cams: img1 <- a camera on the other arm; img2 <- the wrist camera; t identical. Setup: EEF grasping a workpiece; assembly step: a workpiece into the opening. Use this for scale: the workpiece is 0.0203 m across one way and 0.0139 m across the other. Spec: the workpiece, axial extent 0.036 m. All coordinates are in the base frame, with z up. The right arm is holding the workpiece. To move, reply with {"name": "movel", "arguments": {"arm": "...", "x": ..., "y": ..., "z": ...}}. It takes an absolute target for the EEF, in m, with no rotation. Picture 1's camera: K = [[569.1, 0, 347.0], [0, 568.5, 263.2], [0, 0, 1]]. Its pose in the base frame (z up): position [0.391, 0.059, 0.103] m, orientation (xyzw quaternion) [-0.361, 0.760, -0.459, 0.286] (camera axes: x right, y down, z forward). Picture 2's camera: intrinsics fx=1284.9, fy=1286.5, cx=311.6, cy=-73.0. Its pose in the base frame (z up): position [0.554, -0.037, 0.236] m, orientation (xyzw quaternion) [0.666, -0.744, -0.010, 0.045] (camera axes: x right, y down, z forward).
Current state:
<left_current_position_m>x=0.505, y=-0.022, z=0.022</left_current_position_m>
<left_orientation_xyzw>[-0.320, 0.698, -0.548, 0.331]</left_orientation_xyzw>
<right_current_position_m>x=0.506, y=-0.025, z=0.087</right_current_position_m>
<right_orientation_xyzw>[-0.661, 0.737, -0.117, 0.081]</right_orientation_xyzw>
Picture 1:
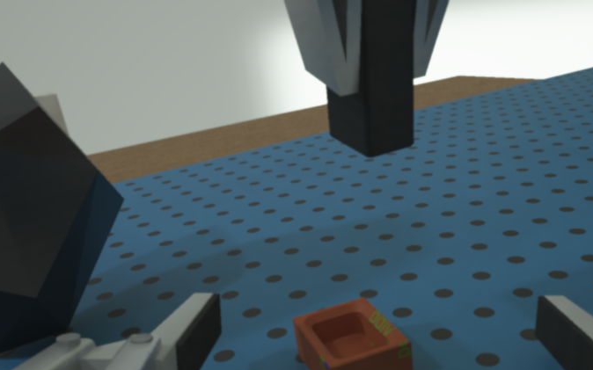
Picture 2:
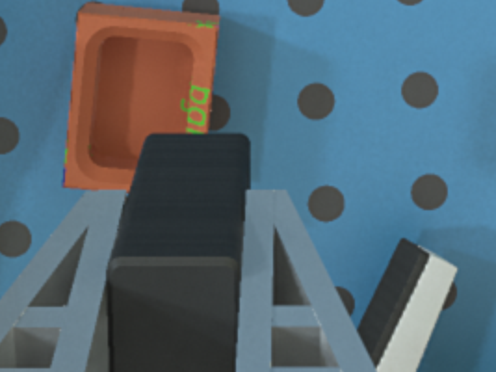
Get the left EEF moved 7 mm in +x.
{"name": "movel", "arguments": {"arm": "left", "x": 0.512, "y": -0.022, "z": 0.022}}
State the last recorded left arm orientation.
[-0.320, 0.698, -0.548, 0.331]
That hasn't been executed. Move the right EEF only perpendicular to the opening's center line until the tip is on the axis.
{"name": "movel", "arguments": {"arm": "right", "x": 0.509, "y": -0.014, "z": 0.087}}
